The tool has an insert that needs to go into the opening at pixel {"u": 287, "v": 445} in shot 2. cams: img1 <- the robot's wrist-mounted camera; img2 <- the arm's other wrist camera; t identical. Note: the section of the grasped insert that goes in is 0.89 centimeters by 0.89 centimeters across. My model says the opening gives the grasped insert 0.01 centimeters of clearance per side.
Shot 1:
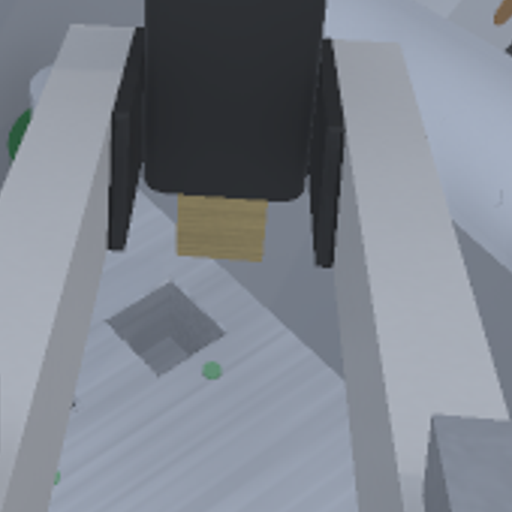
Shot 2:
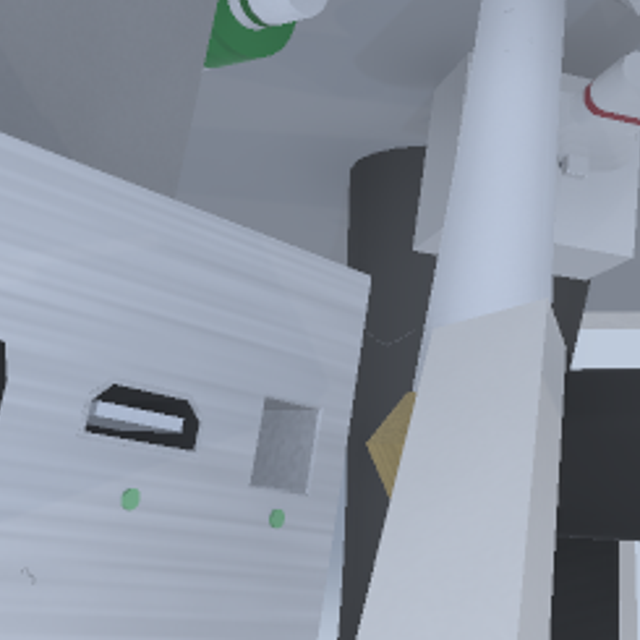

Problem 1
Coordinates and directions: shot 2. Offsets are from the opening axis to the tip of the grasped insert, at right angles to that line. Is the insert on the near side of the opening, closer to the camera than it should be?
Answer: No
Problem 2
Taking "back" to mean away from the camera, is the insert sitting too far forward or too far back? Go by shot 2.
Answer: too far back
